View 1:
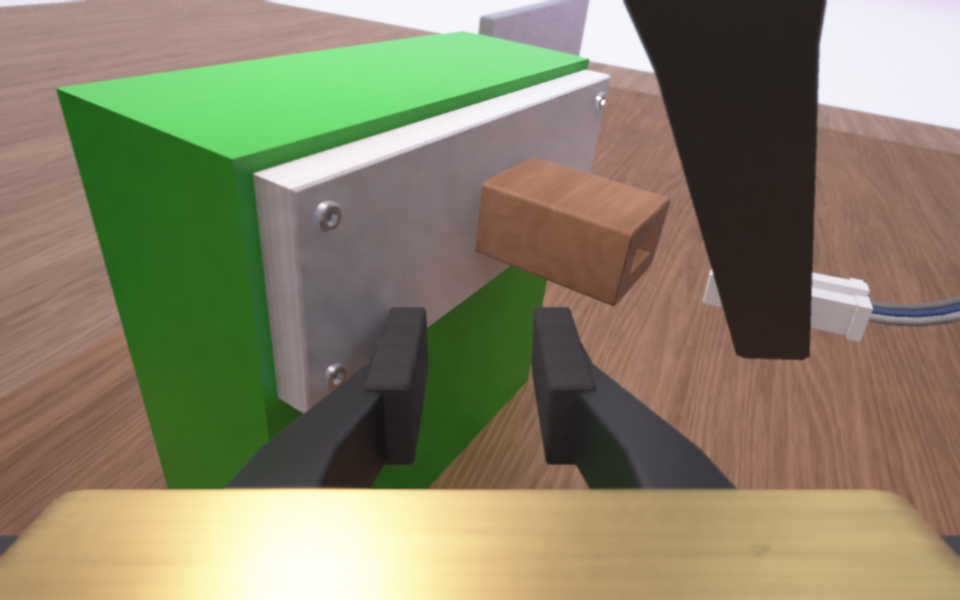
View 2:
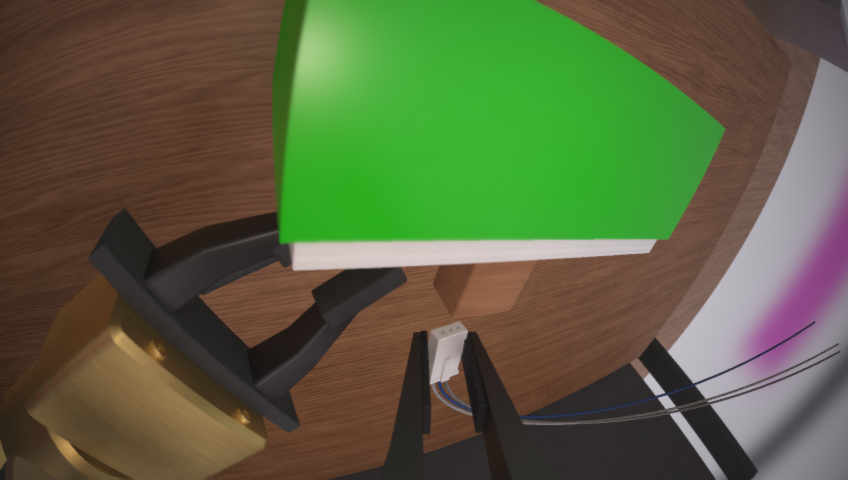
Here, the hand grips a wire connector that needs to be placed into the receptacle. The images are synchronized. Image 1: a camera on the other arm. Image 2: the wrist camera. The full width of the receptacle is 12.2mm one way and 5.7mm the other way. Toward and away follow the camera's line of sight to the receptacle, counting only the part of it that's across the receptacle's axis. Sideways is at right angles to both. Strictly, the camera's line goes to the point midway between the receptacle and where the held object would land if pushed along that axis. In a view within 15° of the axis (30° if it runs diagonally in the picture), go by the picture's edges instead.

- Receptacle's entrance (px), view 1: (643, 251)
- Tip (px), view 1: (709, 277)
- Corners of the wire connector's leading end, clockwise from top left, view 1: (715, 254), (708, 280), (702, 302), (709, 274)
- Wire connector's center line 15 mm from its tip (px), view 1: (798, 296)
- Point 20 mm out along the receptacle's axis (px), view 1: (745, 286)
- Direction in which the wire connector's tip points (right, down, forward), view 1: [-0.91, -0.23, 0.35]
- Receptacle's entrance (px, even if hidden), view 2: (471, 297)
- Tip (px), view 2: (449, 330)
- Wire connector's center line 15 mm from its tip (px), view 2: (443, 358)
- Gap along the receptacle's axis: 13.8 mm
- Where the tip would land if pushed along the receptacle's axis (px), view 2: (462, 301)
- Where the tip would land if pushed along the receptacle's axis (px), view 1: (638, 252)
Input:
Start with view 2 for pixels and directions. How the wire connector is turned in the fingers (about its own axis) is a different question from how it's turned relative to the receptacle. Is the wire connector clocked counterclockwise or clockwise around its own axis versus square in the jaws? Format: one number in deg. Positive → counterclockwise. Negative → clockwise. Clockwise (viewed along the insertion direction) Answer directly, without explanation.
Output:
-28
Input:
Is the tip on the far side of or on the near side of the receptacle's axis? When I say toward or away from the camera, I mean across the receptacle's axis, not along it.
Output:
Near side
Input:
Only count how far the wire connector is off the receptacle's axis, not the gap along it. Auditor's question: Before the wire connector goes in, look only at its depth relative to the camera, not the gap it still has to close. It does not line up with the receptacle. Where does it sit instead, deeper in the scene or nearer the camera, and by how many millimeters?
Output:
Nearer the camera, 3.9 mm
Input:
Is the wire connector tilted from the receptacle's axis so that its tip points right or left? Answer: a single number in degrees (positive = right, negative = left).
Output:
-9
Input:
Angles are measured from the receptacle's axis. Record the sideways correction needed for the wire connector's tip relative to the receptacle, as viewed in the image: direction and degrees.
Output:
Right, 9°
